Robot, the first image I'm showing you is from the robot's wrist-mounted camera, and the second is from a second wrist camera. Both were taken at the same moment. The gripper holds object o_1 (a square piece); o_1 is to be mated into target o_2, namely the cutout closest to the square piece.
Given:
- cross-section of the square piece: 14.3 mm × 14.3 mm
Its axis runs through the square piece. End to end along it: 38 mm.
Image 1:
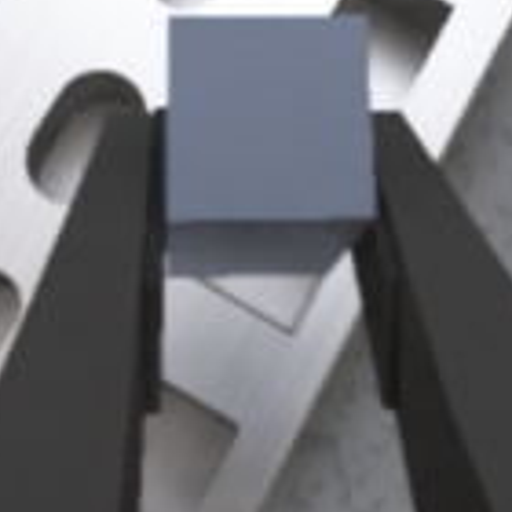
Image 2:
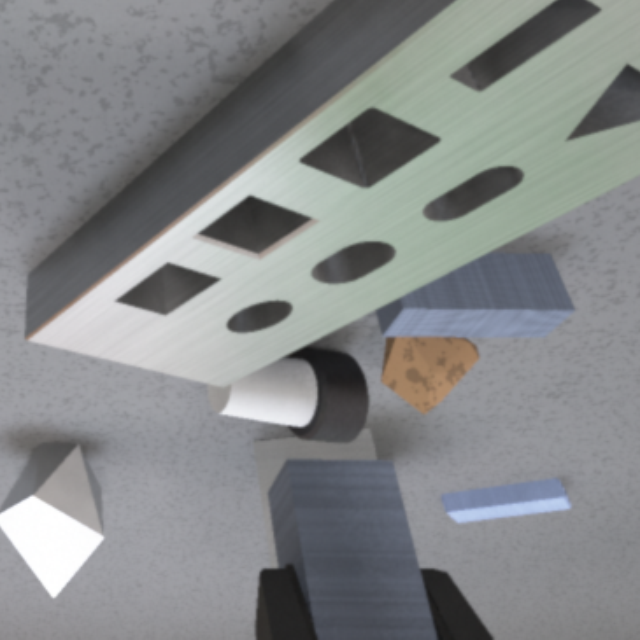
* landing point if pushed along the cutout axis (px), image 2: x=276, y=219
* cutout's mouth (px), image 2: x=254, y=229
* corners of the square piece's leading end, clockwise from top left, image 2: x=286, y=458, x=392, y=460, x=363, y=493, x=267, y=492
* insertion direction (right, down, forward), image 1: [-0.03, 0.39, 0.92]
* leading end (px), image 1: x=246, y=196

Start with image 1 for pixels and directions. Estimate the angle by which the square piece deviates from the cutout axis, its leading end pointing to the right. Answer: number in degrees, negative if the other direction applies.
-0.9
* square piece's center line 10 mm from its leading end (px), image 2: x=342, y=555
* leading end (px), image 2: x=327, y=477

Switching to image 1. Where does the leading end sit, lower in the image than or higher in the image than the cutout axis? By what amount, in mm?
3.4 mm lower

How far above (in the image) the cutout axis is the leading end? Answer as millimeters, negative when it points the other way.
-3.4
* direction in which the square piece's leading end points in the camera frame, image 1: [-0.05, 0.34, 0.94]

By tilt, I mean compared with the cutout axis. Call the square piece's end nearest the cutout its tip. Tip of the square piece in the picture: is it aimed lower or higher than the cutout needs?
higher

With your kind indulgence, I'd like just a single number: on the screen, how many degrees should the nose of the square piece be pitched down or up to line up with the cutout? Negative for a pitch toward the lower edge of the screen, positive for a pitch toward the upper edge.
-2.6°

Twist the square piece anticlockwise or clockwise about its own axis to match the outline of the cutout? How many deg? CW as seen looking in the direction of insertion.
30.5 degrees clockwise
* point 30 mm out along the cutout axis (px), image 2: x=283, y=393
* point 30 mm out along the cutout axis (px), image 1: x=276, y=188
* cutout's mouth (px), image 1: x=265, y=239
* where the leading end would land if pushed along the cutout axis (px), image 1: x=237, y=268
